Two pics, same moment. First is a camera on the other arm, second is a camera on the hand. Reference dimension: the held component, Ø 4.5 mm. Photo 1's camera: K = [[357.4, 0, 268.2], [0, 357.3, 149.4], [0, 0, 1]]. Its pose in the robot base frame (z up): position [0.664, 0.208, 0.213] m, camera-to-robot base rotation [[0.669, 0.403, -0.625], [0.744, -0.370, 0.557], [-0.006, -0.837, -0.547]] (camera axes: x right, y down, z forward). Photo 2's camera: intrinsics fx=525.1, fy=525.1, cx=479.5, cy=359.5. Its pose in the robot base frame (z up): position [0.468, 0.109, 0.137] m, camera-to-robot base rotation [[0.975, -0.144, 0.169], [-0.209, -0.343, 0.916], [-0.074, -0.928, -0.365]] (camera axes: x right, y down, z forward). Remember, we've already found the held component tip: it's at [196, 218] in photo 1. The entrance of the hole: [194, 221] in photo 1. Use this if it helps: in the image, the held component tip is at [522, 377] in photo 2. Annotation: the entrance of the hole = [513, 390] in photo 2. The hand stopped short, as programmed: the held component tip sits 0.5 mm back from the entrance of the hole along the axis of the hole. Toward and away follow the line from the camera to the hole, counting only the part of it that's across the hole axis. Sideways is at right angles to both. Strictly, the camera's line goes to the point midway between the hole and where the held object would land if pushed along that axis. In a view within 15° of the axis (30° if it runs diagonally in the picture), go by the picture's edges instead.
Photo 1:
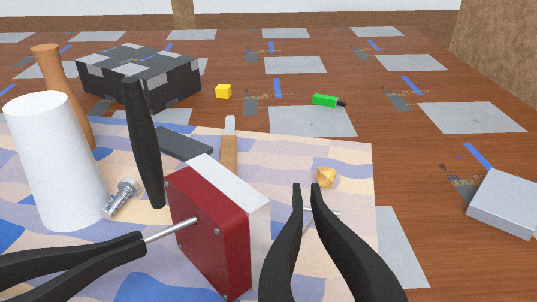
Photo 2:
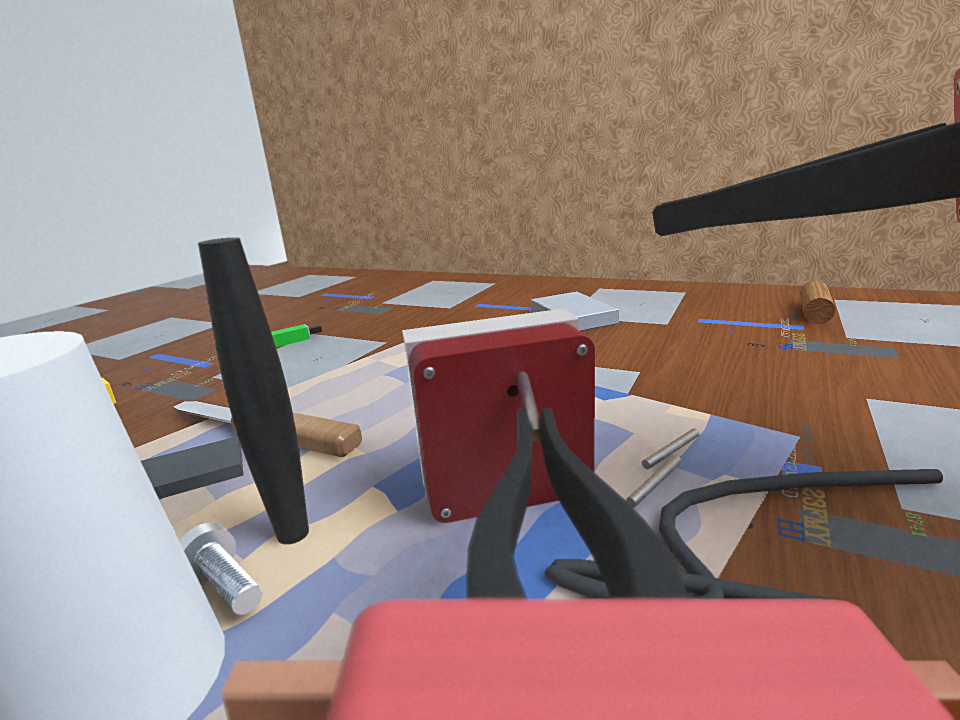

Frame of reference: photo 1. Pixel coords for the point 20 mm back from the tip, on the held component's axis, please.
[164, 232]

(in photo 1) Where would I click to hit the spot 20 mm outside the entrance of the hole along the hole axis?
[165, 237]

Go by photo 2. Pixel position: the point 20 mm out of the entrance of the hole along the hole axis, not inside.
[528, 414]

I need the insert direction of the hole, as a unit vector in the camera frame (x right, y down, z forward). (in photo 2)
[-0.21, -0.34, 0.92]

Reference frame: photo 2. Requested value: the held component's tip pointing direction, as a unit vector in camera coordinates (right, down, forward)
[-0.03, -0.40, 0.91]

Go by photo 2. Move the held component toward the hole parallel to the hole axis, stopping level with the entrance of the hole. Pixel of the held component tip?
[521, 377]

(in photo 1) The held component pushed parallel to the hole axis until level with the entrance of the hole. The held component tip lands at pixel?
[196, 218]

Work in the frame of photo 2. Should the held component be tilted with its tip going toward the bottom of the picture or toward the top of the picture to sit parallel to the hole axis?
down

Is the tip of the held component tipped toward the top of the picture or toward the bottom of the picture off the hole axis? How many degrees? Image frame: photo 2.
3.3° up

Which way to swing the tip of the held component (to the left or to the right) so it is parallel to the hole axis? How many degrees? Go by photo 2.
10.2° left

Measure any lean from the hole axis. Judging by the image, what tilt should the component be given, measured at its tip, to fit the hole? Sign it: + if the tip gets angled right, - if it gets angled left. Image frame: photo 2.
-10.2°

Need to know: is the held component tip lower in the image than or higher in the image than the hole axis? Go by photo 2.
higher

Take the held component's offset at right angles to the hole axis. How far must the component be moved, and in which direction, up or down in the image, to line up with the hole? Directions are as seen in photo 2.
5.3 mm down
